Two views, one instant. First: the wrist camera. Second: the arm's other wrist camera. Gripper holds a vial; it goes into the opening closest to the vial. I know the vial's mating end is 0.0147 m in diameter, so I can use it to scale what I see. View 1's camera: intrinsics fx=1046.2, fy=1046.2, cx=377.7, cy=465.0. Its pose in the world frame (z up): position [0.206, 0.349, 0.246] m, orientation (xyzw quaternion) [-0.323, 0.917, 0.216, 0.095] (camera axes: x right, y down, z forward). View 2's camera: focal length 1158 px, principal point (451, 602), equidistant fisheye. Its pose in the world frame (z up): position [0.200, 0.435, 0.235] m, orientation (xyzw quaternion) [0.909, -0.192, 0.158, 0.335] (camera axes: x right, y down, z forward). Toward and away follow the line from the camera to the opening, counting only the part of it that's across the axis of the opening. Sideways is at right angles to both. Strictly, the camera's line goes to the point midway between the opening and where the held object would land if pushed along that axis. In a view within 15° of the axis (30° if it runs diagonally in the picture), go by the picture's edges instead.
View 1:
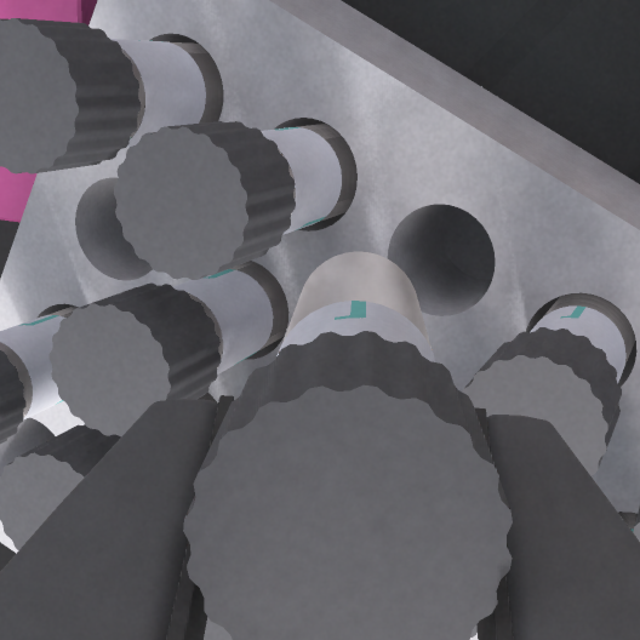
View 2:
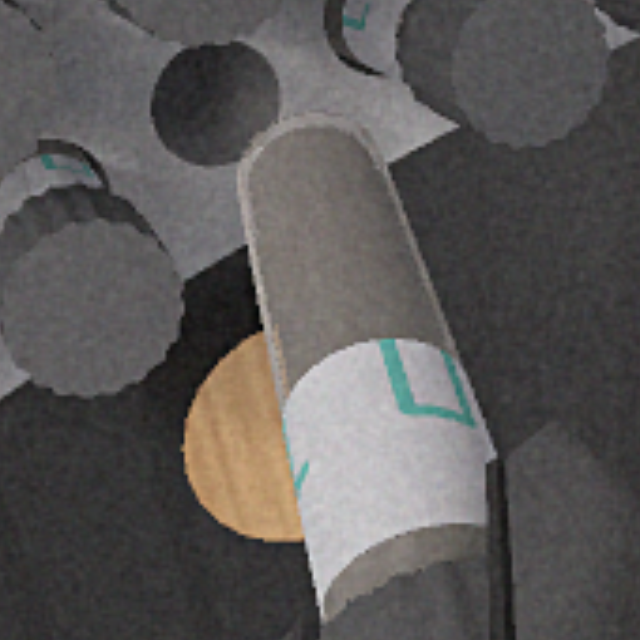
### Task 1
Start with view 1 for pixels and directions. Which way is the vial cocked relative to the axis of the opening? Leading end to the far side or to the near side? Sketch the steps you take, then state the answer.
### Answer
Leading end at (358, 311)
50 mm back along its center line: (353, 426)
If it were straight, that would be at (152, 438)
The difference has a component of 159.0 px to the near side
At about 10.91 px/mm, that's 159.0 / 10.91 = 14.6 mm
Its tail end leans asin(14.6 / 50) = 17° that way, so its leading end points to the far side
Answer: Far side
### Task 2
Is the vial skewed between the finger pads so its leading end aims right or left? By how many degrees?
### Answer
0°
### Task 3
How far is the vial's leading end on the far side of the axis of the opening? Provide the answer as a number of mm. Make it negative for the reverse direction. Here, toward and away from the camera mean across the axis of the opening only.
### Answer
0.0
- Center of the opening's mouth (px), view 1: (440, 261)
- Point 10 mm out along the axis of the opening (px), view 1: (422, 272)
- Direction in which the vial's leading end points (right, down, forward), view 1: [-0.01, -0.32, 0.95]
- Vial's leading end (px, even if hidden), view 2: (309, 170)
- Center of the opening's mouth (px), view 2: (216, 103)
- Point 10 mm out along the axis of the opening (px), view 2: (236, 117)
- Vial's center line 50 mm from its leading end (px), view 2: (416, 547)
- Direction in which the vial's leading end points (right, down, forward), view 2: [-0.23, -0.78, 0.58]
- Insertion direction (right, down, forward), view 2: [-0.42, -0.55, 0.73]
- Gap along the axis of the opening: 38.3 mm
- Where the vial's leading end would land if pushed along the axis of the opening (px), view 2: (216, 103)
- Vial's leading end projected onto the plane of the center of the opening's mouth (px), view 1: (440, 261)
